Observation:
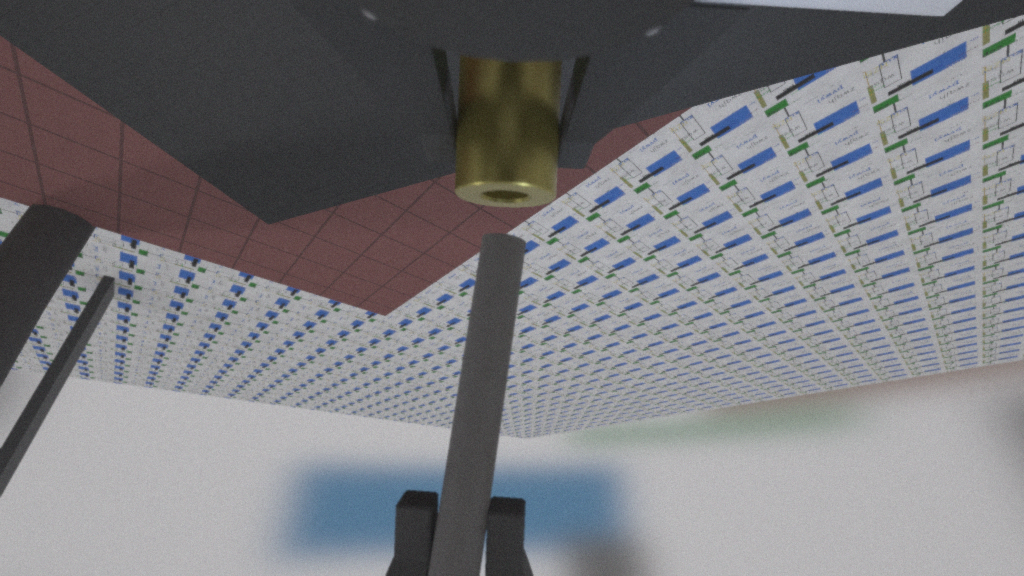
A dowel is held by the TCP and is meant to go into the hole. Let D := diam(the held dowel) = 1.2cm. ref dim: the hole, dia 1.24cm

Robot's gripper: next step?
Tilt the dowel's back end 6 deg right and 10 deg away from the camera, pivoting on its tip. Shift the dowel 1.8 mm towards the camera. Then guide it straight in.
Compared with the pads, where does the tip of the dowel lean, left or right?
right
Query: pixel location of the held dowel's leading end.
(504, 240)
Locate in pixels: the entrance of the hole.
(505, 196)
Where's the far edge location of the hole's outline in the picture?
(505, 202)
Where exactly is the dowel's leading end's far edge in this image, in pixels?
(503, 246)
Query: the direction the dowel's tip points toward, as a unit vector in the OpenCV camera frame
[0.14, -0.98, 0.16]
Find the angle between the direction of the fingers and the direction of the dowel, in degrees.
11
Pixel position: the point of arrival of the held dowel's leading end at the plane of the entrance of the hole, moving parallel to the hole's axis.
(505, 198)
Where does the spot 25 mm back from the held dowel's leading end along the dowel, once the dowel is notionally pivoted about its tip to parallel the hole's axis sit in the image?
(500, 332)
